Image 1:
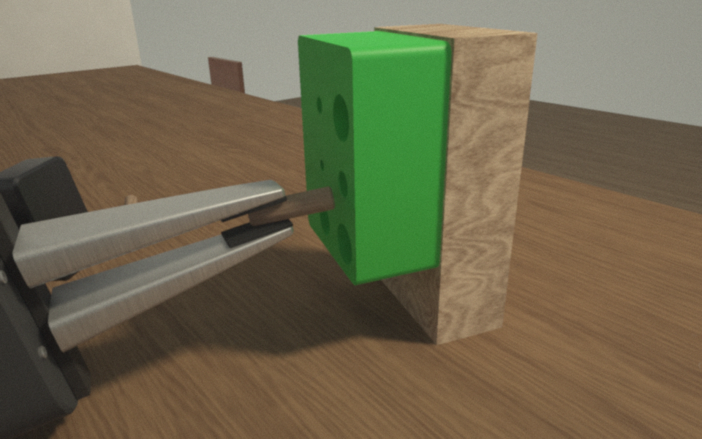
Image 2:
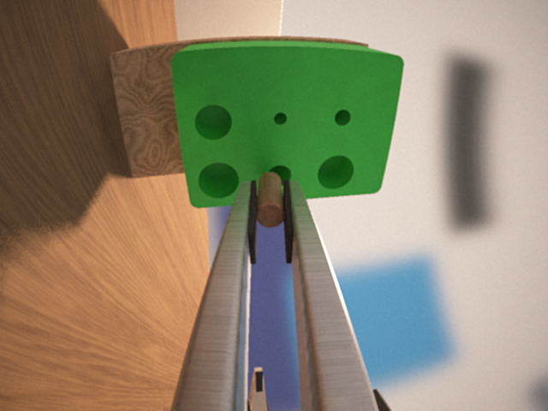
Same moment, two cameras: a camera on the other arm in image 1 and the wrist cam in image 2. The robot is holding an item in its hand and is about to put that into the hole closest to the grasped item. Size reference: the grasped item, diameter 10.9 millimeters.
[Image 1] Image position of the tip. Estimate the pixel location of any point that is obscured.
(333, 197)

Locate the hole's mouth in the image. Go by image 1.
(342, 184)

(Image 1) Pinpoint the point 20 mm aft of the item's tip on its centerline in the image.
(290, 206)

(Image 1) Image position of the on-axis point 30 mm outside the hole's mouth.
(279, 194)

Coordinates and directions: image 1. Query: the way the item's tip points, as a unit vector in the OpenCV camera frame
[0.98, -0.21, 0.06]

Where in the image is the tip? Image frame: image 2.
(269, 181)

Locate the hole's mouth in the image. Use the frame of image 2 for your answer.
(279, 176)

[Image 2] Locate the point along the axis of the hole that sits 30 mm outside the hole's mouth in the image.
(291, 210)

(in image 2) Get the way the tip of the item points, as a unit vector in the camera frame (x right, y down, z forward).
[-0.02, -0.39, 0.92]

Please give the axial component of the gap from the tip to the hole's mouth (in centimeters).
0.48

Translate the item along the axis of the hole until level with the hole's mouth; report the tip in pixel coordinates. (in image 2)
(268, 177)

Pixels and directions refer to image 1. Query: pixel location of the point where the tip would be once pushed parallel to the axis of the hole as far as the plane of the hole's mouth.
(342, 195)

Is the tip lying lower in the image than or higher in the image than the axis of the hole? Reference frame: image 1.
lower

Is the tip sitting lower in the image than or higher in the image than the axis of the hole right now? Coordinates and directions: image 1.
lower

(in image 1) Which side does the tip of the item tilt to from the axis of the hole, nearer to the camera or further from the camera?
nearer

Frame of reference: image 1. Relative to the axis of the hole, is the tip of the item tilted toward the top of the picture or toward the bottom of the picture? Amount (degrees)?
3 deg up

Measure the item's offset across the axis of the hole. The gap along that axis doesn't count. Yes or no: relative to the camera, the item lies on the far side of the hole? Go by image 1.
Yes
